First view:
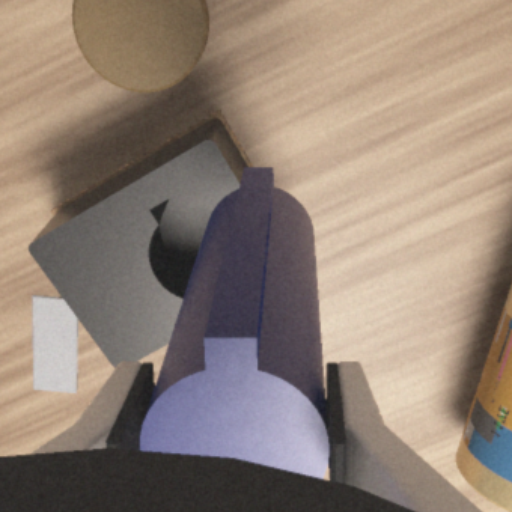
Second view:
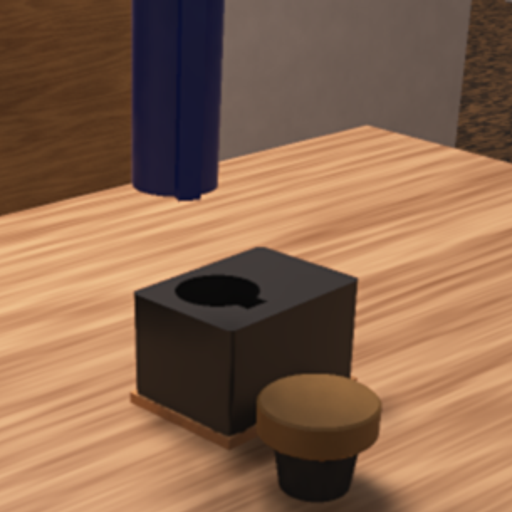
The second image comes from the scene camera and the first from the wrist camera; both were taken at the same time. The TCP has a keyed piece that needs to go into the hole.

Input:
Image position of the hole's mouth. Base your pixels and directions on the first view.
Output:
[197, 255]
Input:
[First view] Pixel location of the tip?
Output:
[260, 238]
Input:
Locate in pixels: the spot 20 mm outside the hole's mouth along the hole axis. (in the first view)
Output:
[193, 276]
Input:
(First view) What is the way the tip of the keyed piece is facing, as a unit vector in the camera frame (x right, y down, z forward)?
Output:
[0.00, -0.43, 0.90]
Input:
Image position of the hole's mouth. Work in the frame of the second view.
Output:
[217, 290]
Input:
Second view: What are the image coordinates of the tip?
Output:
[175, 184]
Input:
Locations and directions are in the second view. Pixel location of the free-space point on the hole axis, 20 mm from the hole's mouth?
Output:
[218, 239]
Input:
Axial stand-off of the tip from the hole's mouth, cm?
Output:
4.79 cm
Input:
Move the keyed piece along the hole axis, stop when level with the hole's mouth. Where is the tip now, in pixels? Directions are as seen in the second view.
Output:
[176, 316]
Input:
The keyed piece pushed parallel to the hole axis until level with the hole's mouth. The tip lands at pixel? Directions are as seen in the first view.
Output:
[261, 194]
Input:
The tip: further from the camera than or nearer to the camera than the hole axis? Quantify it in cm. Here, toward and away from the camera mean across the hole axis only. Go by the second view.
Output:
Nearer, 2.51 cm
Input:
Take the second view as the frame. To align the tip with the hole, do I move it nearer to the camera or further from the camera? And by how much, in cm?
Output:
Further, 2.51 cm
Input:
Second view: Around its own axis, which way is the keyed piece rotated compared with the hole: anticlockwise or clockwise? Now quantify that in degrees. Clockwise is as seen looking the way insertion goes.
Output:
Clockwise, 29°
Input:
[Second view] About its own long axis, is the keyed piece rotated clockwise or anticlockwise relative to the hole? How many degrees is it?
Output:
Clockwise, 29°
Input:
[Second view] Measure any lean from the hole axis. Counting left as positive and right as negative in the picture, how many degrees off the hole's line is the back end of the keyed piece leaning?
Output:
-2°
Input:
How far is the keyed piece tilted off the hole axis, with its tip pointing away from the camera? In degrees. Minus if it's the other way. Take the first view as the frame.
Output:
-1
